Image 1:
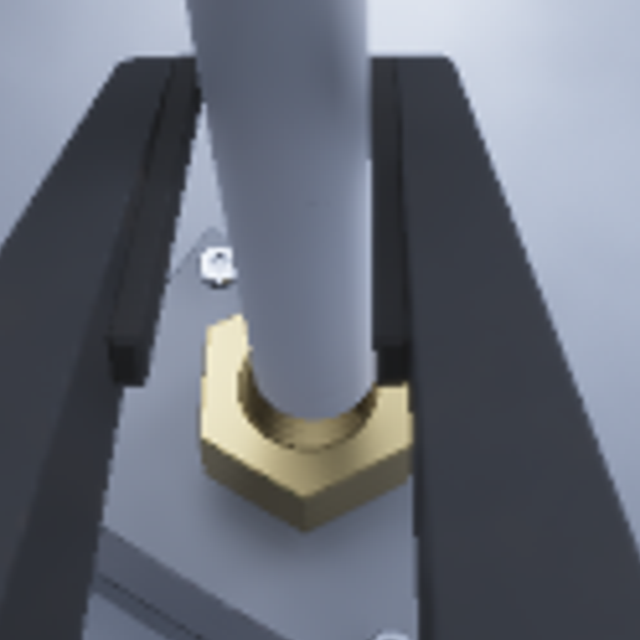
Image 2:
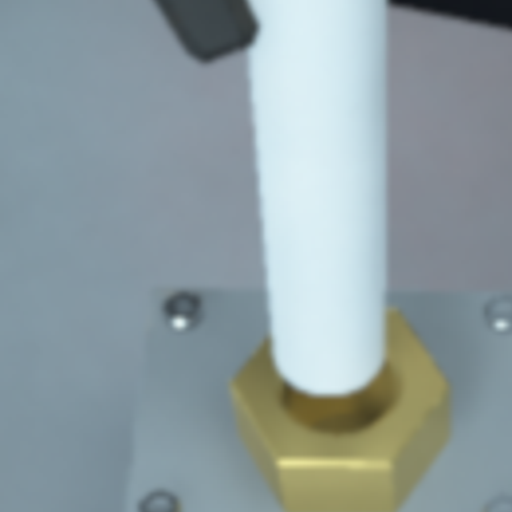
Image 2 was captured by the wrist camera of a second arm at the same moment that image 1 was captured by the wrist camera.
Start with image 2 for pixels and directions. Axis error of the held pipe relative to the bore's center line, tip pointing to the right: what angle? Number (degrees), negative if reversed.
-2

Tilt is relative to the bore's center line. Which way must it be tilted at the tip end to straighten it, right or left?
right

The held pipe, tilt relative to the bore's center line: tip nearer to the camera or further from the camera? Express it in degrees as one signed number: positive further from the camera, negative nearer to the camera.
-1
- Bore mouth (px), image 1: [307, 386]
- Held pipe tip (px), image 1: [314, 364]
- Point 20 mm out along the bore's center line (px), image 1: [306, 316]
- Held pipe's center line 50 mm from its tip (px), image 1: [290, 139]
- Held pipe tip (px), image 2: [329, 349]
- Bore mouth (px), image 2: [339, 382]
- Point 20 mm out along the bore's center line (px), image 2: [330, 290]
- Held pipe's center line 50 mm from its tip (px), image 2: [318, 64]
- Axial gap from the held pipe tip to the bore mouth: 0.008 m
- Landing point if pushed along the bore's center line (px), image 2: [332, 383]
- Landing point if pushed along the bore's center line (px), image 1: [314, 388]

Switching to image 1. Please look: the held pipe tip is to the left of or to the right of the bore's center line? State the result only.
Right
